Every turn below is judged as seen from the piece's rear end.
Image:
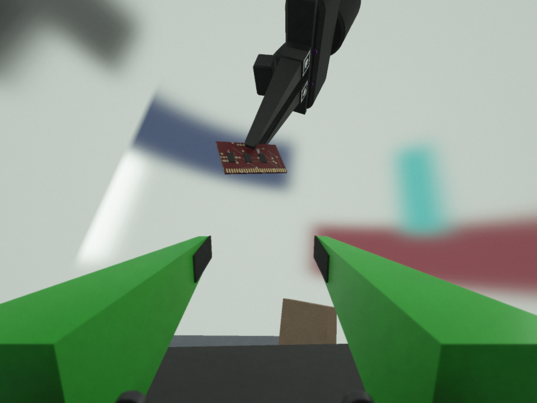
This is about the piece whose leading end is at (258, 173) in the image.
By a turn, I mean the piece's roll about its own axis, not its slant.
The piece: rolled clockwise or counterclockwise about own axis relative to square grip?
counterclockwise
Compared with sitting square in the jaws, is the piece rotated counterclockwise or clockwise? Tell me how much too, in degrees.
counterclockwise, 31.3°
